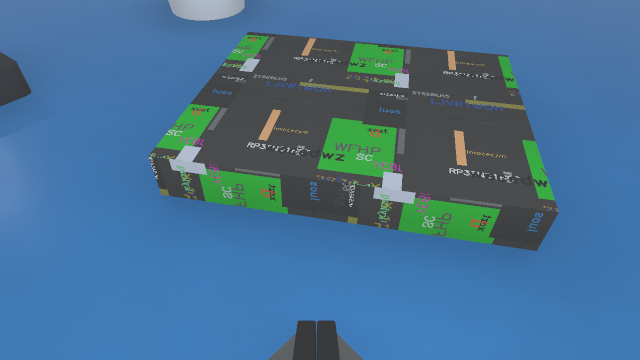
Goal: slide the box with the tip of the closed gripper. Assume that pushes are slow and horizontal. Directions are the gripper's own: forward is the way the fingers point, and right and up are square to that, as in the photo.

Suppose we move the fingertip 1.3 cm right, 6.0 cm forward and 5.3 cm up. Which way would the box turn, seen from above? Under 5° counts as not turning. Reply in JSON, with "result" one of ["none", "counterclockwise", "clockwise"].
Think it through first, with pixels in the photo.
The push goes from [316, 333] to [346, 170].
In the photo, it goes mostly up.
The center of mass is at [358, 115]. Projected to the push's height, it's at [357, 125].
The push's line passes through the center of mass.
Pushing up, through the center of mass, slides it with almost no turn.
Answer: {"result": "none"}
